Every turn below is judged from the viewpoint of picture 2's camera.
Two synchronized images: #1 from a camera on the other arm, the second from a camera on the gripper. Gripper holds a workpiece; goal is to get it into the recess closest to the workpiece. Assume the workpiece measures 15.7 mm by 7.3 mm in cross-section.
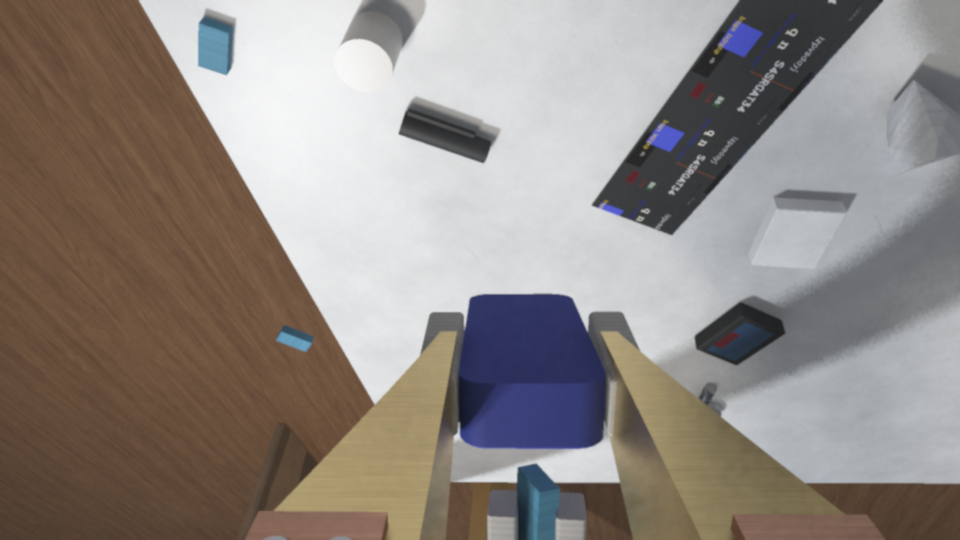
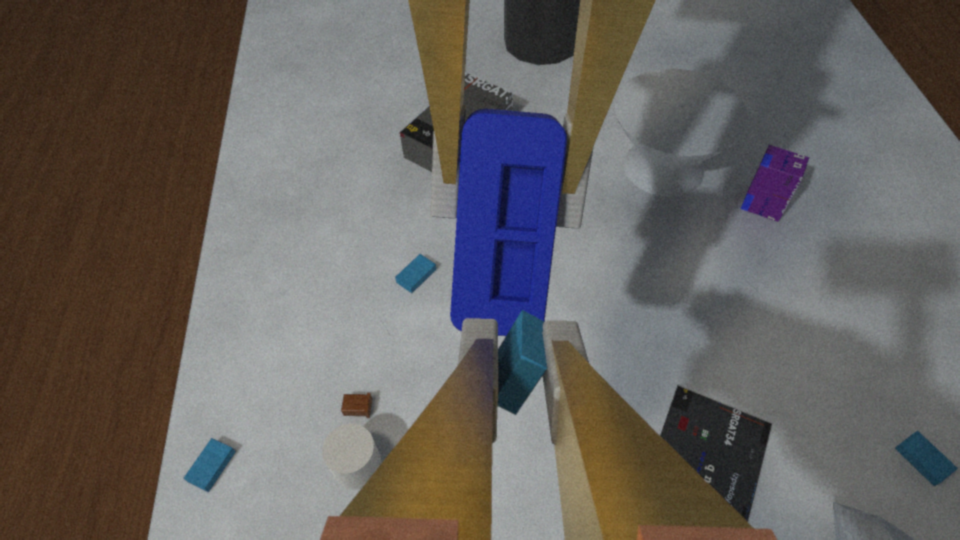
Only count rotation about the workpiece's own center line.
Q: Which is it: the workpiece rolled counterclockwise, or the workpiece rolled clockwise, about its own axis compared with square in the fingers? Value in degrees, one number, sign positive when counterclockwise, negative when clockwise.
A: -28
